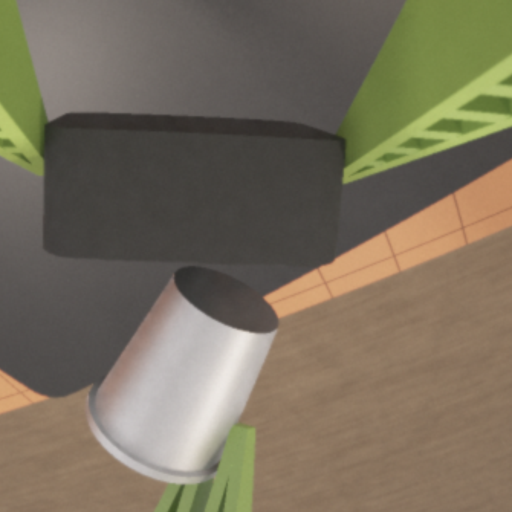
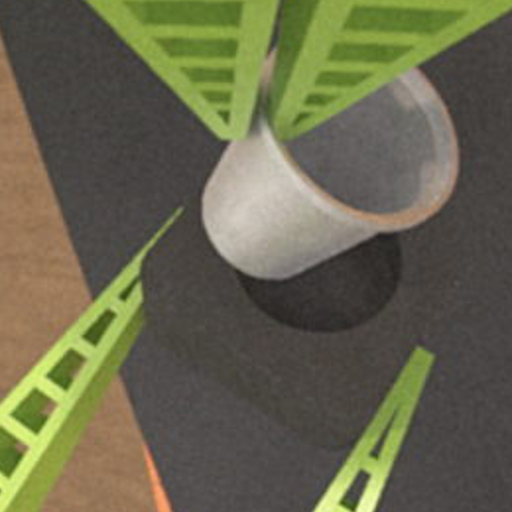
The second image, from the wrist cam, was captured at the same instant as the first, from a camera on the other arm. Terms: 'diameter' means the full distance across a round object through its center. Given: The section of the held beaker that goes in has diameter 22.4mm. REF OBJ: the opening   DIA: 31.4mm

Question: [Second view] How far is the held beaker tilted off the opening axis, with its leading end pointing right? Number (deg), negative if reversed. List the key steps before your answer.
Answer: Leading end at (262, 218)
30 mm back along its center line: (351, 133)
If it were straight, that would be at (275, 112)
The difference has a component of 78.8 px right
At about 6.89 px/mm, that's 78.8 / 6.89 = 11.4 mm
Its rear end leans asin(11.4 / 30) = 22° that way, so its leading end points left
Final answer: -22

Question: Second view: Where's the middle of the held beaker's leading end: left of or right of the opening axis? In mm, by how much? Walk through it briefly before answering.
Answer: Leading end at (262, 218), opening at (318, 254)
Gap along the axis ≈ 11.7 mm
Pushed straight in, it lands at (258, 251)
Its miss has a component of 59.9 px left
Scale that way ≈ 5.45 px/mm
Offset = 59.9 / 5.45 = 11.0 mm
Final answer: left, 11.0 mm
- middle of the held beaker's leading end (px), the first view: (227, 298)
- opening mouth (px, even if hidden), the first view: (179, 229)
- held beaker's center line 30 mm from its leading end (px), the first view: (165, 414)
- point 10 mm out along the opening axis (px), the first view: (177, 279)
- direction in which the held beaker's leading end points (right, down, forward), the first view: [0.37, -0.85, -0.37]
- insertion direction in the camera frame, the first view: [0.04, -0.97, -0.23]
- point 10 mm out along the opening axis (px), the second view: (325, 227)
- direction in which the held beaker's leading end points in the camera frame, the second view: [-0.35, 0.43, 0.83]
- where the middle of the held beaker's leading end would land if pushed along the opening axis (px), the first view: (231, 238)
